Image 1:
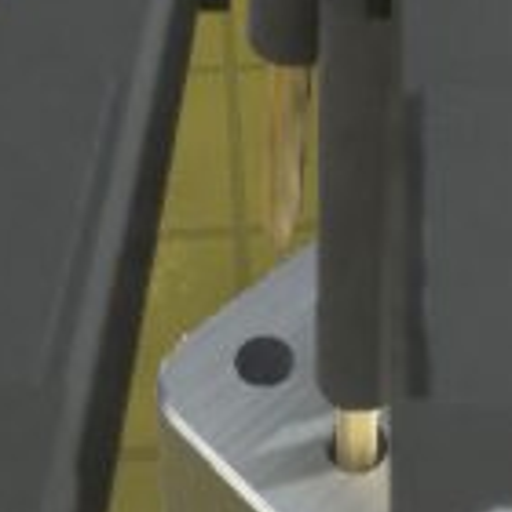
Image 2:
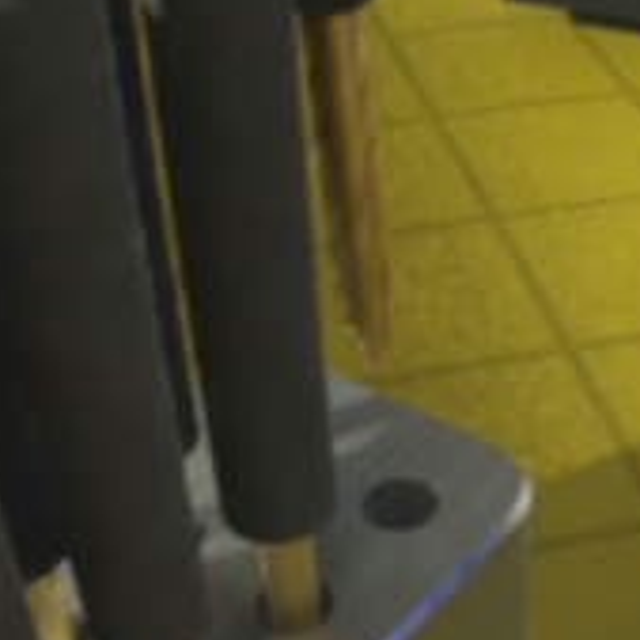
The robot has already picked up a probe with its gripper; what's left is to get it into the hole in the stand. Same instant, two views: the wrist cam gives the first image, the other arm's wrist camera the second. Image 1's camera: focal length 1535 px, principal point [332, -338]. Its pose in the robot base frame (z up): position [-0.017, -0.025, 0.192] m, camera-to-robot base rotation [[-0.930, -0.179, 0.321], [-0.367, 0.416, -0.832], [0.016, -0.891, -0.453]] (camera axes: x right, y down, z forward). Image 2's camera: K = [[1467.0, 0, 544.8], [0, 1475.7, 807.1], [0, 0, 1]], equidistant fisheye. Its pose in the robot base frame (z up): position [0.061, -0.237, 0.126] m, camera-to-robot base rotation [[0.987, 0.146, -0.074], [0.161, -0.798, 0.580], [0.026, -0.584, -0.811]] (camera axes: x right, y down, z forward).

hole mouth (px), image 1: [264, 361]
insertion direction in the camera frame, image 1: [-0.02, 0.89, 0.45]
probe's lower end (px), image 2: [375, 373]
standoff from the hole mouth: 16.6 mm
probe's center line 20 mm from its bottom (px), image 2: [348, 159]
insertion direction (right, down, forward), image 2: [-0.03, 0.58, 0.81]
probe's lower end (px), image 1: [277, 252]
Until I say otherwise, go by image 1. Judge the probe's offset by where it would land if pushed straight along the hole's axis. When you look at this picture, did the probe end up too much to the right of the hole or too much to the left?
right
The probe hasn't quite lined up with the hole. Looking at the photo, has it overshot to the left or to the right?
It has overshot to the right.
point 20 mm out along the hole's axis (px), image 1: [263, 241]
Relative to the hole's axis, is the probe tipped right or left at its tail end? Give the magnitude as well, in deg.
right, 3°
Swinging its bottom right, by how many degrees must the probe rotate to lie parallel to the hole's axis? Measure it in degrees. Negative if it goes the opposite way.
3
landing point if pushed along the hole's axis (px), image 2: [385, 517]
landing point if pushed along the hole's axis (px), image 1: [278, 350]
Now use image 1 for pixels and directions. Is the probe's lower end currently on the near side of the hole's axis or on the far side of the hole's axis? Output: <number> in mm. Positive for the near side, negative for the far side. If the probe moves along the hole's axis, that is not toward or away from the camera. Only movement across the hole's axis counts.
-1.4
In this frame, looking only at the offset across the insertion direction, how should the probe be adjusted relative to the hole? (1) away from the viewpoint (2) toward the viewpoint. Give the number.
2
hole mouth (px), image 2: [399, 504]
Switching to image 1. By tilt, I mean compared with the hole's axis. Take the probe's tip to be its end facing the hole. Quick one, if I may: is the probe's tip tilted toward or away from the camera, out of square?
Away
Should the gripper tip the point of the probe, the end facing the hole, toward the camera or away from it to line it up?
Toward the camera
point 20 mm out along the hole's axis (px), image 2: [389, 328]
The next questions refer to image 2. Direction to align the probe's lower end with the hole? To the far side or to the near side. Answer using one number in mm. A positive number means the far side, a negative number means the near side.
1.6
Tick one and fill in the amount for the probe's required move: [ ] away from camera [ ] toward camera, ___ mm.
Away from camera, 1.6 mm
